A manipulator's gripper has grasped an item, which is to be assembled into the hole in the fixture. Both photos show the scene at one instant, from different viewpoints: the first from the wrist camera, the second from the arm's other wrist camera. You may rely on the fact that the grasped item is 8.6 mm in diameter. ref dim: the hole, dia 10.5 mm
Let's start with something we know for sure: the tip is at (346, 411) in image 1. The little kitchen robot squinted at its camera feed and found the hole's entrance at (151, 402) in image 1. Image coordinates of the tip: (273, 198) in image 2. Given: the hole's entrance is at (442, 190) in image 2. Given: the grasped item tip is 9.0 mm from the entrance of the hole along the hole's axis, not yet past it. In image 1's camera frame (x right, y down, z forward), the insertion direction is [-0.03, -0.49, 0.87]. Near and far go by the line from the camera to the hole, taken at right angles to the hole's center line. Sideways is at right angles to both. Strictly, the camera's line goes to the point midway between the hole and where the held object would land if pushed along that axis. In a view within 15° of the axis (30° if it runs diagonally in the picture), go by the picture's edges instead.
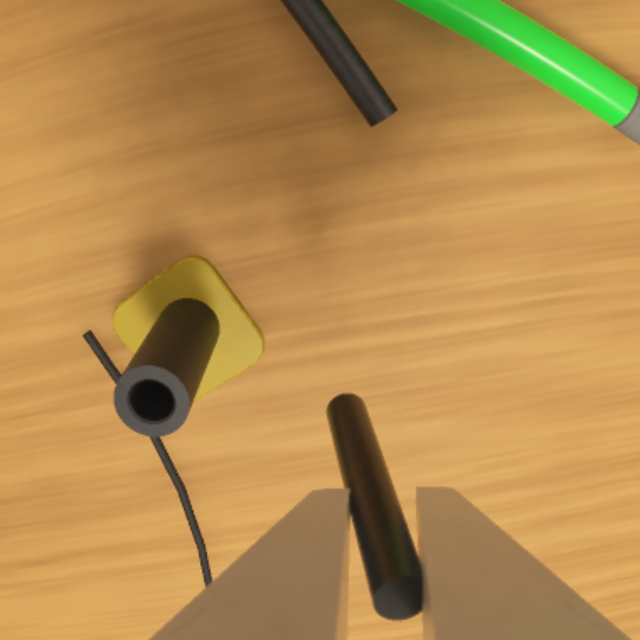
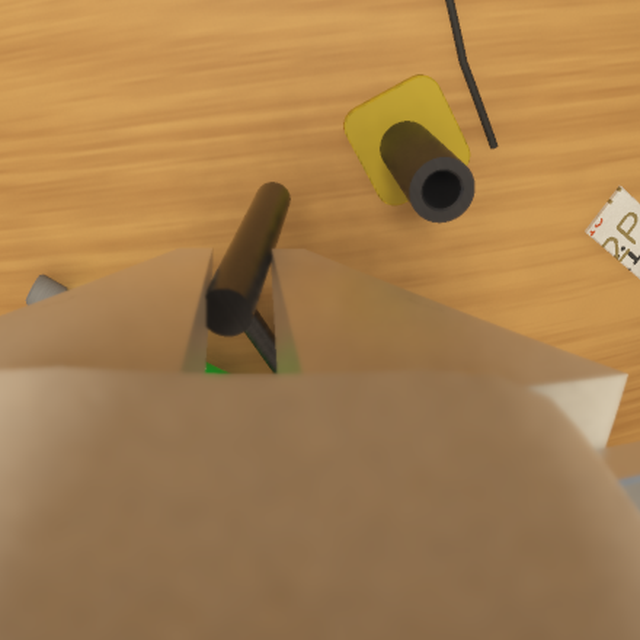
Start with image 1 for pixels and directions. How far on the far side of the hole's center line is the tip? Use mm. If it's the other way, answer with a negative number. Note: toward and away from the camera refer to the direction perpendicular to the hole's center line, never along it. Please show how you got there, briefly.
Image 1: tip at (346, 411), hole at (151, 402)
Image 2: tip at (273, 198), hole at (442, 190)
Let g be the gap along the axis, d the offset away from image 1's camera, and s the offset to the right in image 1
s ≈ 42.4 mm
In image 1 it looks -16.7 mm out along the axis: 0.49 g + 0.84 d - 0.22 s = -16.7
In image 2 it looks -24.7 mm out along the axis: 0.39 g - 0.44 d - 0.81 s = -24.7
Solving: g = 8.9 mm, d = -14.0 mm
So: -14.0
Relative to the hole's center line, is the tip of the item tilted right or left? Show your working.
Tip at (346, 411)
50 mm back along its center line: (389, 555)
If it were straight, that would be at (349, 556)
The difference has a component of 37.7 px right
At about 6.28 px/mm, that's 37.7 / 6.28 = 6.0 mm
Its rear end leans asin(6.0 / 50) = 7° that way, so its tip points left
So: Left
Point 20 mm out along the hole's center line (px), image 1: (130, 445)
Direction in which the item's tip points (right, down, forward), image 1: [-0.16, -0.49, 0.86]
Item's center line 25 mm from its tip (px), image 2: (258, 234)
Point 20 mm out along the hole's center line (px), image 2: (463, 215)
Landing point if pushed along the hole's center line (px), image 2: (273, 188)
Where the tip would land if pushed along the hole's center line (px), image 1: (345, 393)
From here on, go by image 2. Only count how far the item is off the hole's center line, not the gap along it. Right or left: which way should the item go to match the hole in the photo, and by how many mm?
Right, 40.3 mm
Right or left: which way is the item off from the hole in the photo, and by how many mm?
Left, 40.3 mm
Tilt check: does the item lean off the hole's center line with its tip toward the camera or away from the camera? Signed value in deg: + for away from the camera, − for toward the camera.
4
